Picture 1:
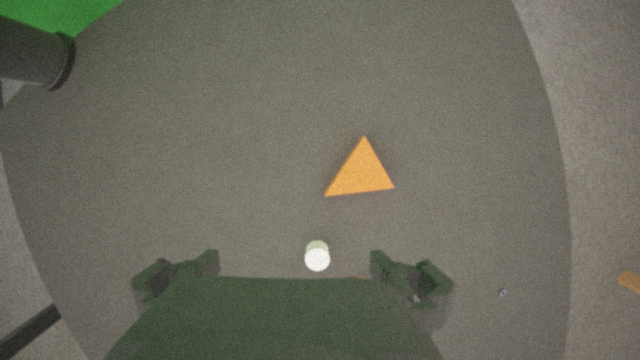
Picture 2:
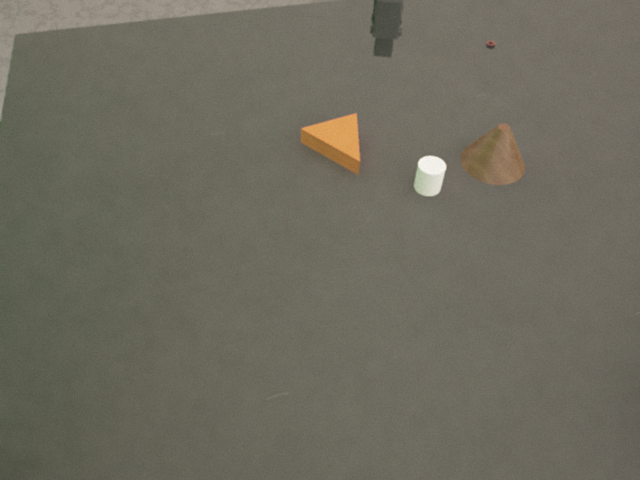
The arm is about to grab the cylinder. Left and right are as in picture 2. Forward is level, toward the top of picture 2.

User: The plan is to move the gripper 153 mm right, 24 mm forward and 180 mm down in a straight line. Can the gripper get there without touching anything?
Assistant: No.
